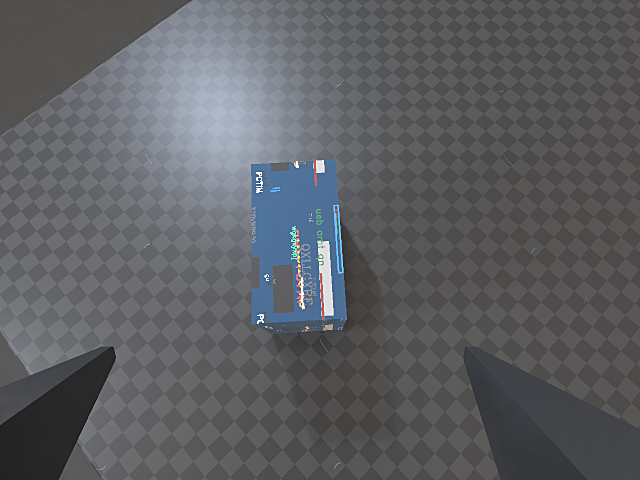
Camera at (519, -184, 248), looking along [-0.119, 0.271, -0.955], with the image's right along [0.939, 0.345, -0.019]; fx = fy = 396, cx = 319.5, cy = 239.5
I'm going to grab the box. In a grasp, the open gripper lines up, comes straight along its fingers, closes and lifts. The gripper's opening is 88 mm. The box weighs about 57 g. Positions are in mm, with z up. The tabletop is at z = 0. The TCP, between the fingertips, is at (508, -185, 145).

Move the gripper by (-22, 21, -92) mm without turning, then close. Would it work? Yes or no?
Yes

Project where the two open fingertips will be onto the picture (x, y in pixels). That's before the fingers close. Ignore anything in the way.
(191, 299) and (368, 298)

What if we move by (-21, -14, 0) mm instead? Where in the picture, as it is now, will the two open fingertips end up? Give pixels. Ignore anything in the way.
(12, 376) and (364, 377)

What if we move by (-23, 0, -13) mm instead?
(68, 324) and (371, 324)

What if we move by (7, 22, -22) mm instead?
(200, 294) and (478, 294)
